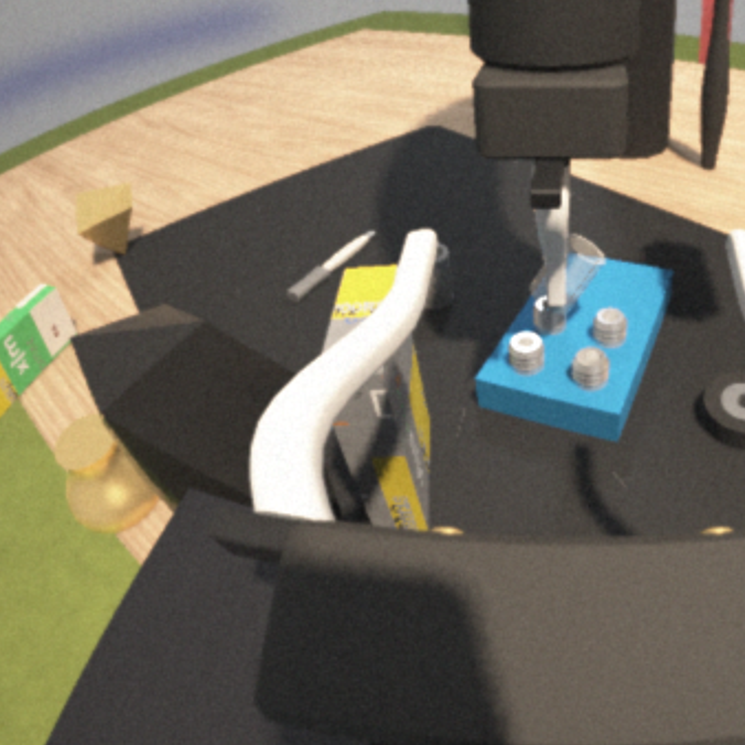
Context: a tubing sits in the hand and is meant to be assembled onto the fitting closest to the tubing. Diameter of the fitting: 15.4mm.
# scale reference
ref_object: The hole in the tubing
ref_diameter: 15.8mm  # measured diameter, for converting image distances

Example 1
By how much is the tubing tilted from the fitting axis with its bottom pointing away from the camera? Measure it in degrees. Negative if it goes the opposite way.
-3

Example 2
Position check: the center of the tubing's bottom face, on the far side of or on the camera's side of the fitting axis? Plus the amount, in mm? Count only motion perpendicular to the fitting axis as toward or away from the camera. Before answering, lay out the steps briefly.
Bottom at x=549, y=298, fitting at x=549, y=303
Gap along the axis ≈ 5.5 mm
Pushed straight on, it lands at x=549, y=308
Its miss has a component of 4.6 px towards the camera
Scale that way ≈ 1.32 px/mm
Offset = 4.6 / 1.32 = 3.5 mm
Answer: 3.5 mm to the camera's side

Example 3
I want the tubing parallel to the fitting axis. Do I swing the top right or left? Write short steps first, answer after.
Bottom at x=549, y=298
20 mm back along its center line: x=573, y=265
If it were straight, that would be at x=548, y=260
The difference has a component of 24.7 px right
At about 2.32 px/mm, that's 24.7 / 2.32 = 10.6 mm
Its top leans asin(10.6 / 20) = 32° that way, so its bottom points left
Answer: left
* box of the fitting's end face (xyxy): [536, 296, 562, 311]
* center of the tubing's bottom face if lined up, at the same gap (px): x=549, y=293
